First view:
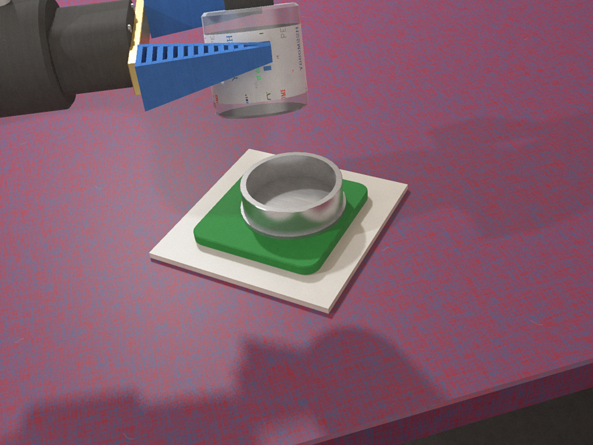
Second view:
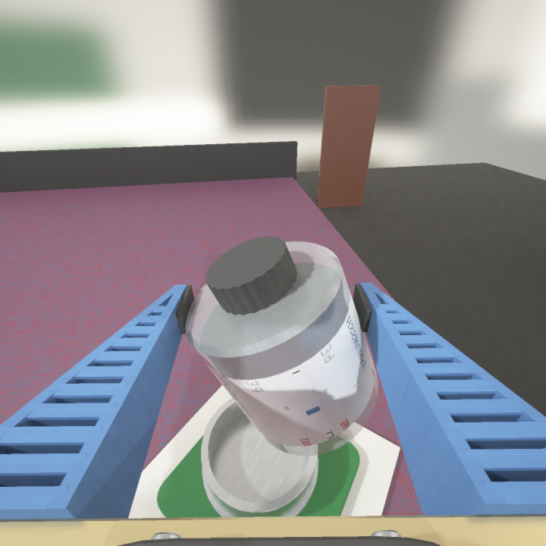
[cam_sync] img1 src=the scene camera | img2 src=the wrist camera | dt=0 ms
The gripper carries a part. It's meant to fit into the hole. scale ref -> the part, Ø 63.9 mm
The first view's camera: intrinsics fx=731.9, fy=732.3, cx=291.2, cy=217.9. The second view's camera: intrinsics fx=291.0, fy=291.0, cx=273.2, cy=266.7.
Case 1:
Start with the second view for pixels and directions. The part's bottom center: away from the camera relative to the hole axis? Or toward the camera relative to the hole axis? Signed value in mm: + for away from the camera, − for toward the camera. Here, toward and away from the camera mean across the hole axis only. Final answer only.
-15.3
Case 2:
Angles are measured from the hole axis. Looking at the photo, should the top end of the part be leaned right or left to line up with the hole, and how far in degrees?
Right, 21.4°
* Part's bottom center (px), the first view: (262, 110)
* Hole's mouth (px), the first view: (290, 180)
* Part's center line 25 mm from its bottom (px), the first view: (257, 72)
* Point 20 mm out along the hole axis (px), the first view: (288, 159)
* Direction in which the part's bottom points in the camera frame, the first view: [0.11, 0.95, 0.29]
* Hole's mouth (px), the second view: (259, 440)
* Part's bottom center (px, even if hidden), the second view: (311, 387)
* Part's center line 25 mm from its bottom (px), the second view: (294, 355)
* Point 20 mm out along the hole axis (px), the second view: (258, 424)
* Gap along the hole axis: 81.9 mm
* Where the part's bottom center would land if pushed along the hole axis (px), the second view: (303, 466)
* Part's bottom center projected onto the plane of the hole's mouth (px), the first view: (273, 205)
